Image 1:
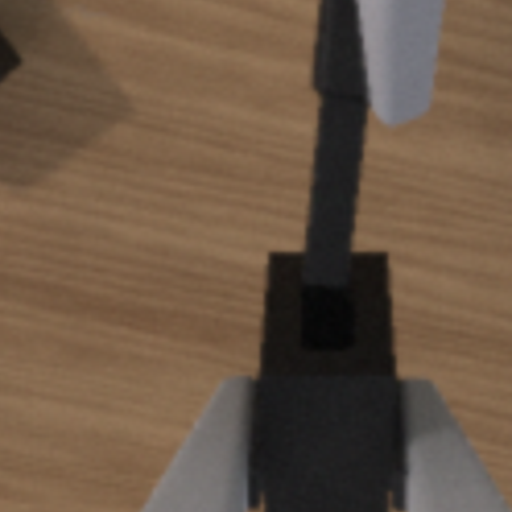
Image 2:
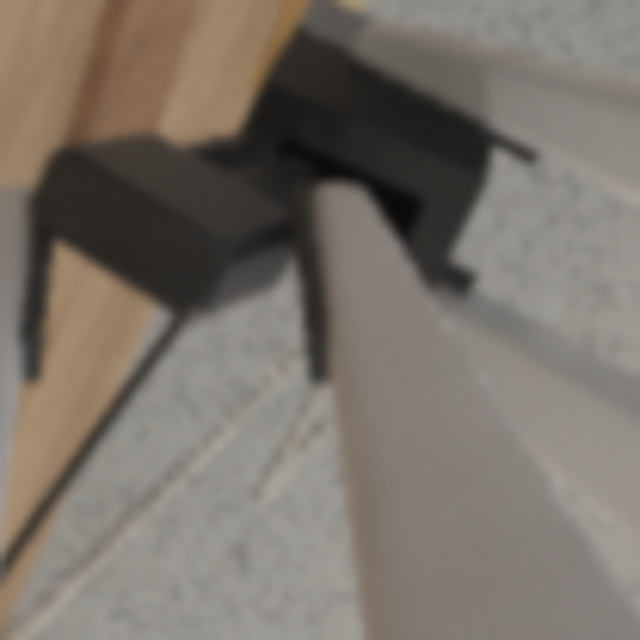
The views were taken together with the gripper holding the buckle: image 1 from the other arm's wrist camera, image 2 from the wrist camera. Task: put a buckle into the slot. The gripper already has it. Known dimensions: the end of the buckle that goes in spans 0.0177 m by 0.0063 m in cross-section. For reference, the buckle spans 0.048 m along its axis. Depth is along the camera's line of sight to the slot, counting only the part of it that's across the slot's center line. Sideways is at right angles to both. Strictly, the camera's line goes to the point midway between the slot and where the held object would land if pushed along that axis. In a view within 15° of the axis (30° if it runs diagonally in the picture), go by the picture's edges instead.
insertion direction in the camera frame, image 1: [0.01, 0.82, 0.58]
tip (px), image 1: [324, 267]
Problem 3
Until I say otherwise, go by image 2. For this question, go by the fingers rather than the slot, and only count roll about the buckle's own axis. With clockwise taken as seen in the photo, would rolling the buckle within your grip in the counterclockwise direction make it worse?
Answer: No
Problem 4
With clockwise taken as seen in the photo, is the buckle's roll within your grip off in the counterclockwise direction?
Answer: No
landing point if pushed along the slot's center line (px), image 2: [299, 176]
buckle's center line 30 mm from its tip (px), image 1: [347, 59]
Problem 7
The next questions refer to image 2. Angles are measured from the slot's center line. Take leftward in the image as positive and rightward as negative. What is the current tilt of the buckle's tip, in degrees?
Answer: -16°
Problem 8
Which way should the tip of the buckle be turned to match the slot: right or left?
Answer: Left
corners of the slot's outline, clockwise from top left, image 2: [285, 133], [428, 200], [402, 252], [261, 186]
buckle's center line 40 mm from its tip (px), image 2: [156, 224]
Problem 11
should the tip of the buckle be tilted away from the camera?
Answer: no
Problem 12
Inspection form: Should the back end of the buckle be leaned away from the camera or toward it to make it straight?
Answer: The back end should be leaned 7° away from the camera.
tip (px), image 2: [295, 184]
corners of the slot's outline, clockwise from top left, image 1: [302, 271], [353, 271], [355, 350], [300, 349]
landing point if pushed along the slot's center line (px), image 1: [324, 285]
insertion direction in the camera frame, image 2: [0.24, -0.25, 0.94]
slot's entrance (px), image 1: [327, 308]
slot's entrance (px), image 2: [344, 193]
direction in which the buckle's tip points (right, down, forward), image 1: [-0.10, 0.94, 0.34]
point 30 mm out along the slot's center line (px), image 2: [309, 283]
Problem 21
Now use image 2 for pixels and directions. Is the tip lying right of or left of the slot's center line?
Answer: left
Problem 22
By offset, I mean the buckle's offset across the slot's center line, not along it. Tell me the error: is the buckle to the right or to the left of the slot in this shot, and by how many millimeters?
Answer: To the left, 6 millimeters
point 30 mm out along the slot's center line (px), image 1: [328, 119]
